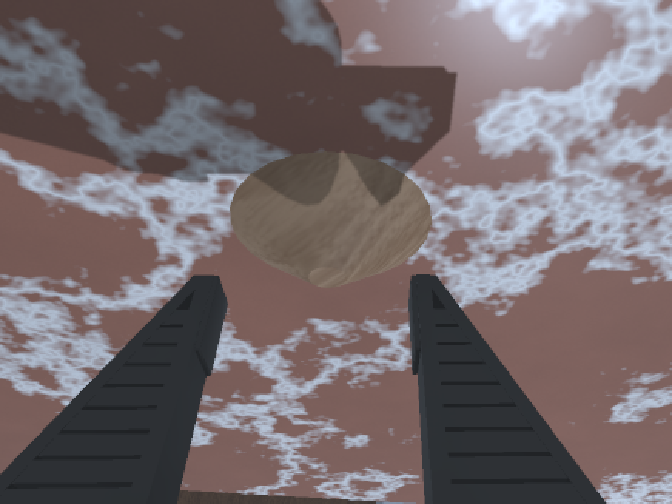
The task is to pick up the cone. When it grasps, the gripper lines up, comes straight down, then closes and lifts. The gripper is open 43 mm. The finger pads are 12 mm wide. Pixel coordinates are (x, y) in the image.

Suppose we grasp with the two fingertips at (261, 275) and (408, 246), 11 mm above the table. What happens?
It slips out of the fingers as they lift.
